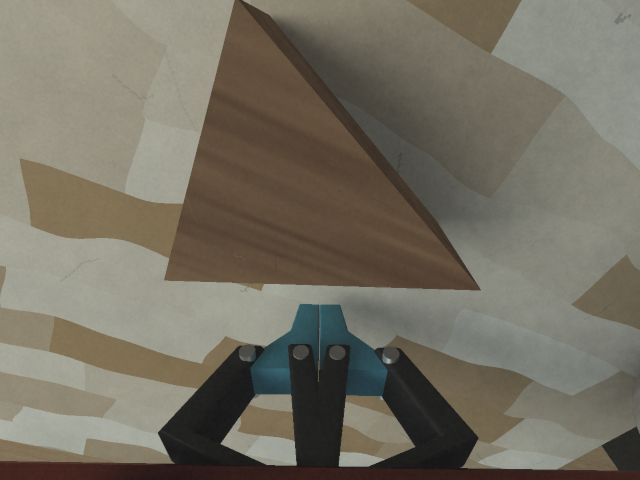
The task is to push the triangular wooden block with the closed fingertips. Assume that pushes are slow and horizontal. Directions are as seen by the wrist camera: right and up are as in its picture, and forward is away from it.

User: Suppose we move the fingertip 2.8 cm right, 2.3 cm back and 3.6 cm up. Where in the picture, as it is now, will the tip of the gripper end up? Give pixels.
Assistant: [418, 209]

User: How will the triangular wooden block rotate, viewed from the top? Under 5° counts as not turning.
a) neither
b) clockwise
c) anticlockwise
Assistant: c

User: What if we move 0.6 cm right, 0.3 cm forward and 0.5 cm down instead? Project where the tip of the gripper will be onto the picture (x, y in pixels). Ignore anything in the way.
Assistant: [337, 328]

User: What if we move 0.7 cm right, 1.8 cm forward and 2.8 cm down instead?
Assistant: [336, 373]
